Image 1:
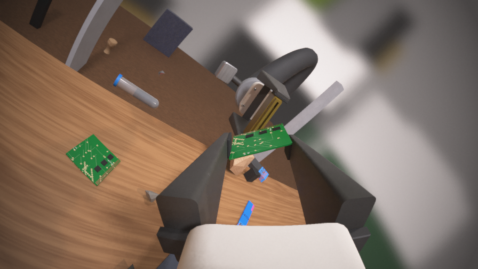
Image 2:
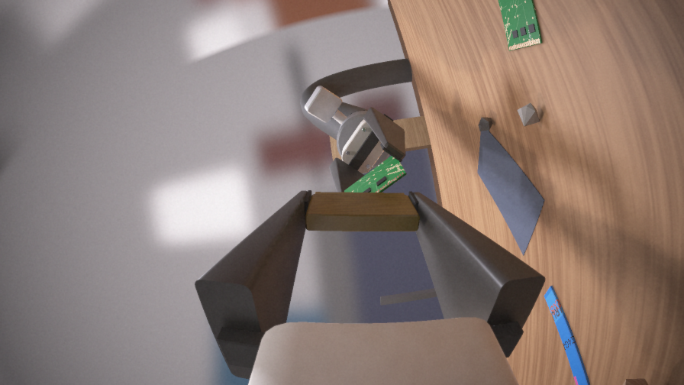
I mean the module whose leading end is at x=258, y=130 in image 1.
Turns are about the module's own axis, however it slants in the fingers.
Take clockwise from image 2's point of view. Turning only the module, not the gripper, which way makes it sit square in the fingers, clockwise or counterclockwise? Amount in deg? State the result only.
Counterclockwise, 17°
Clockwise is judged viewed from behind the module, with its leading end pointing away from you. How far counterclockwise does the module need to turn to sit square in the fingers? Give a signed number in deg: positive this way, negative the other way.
-17
